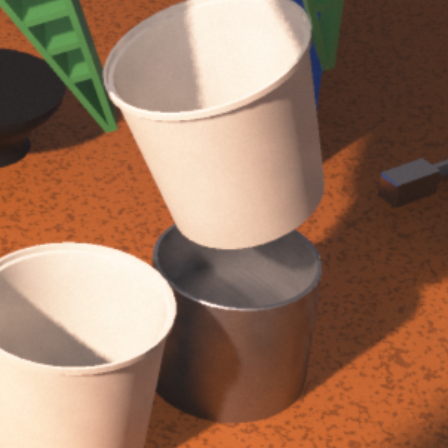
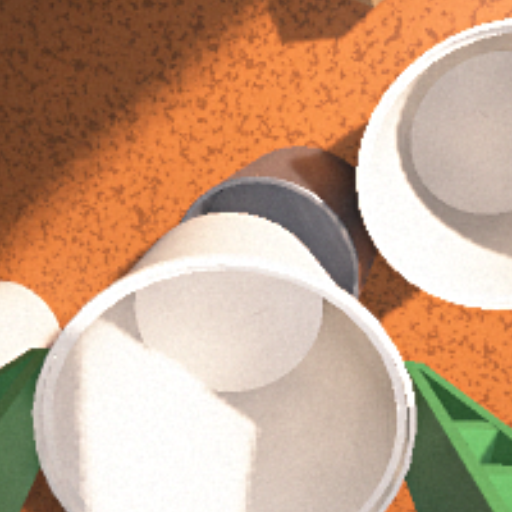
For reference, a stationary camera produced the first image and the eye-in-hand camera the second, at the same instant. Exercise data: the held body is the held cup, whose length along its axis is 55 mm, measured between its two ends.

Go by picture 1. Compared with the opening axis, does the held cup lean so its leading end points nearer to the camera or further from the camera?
further

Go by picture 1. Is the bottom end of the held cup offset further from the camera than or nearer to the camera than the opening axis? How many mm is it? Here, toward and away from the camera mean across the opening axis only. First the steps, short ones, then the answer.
Picture 1: leading end at [248, 197], opening at [237, 257]
Picture 2: leading end at [228, 308], opening at [261, 274]
Let g be the gap along the axis, d the offset away from picture 1's camera, and s the offset to the right in picture 1
s ≈ 1.3 mm
In picture 1 it looks 19.0 mm out along the axis: 0.82 g + 0.57 d = 19.0
In picture 2 it looks 11.4 mm out along the axis: 0.45 g + 0.83 d + 0.34 s = 11.4
Solving: g = 22.5 mm, d = 1.0 mm
Answer: 1.0 mm further

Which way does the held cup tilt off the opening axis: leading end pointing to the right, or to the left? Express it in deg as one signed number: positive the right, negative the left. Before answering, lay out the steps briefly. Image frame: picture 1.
Leading end at [248, 197]
50 mm back along its center line: [209, 65]
If it were straight, that would be at [264, 52]
The difference has a component of 52.5 px to the left
At about 3.47 px/mm, that's 52.5 / 3.47 = 15.1 mm
Its back end leans asin(15.1 / 50) = 18° that way, so its leading end points to the right
Answer: 18

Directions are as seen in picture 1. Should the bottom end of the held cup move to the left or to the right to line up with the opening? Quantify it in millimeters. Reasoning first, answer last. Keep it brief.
Leading end at [248, 197], opening at [237, 257]
Gap along the axis ≈ 22.6 mm
Pushed straight in, it lands at [241, 256]
Its miss has a component of 4.0 px to the right
Scale that way ≈ 3.14 px/mm
Offset = 4.0 / 3.14 = 1.3 mm
Answer: 1.3 mm left

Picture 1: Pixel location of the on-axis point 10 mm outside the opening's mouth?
[240, 232]

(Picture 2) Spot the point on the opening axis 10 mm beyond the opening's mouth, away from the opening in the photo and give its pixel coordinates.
[250, 287]

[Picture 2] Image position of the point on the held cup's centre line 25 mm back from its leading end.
[227, 354]

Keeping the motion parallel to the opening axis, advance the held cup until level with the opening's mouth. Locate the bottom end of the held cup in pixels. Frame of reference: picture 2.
[256, 275]

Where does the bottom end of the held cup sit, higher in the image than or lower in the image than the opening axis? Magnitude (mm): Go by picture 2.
0.5 mm lower

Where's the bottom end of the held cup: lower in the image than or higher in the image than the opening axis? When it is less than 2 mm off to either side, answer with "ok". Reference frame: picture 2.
ok
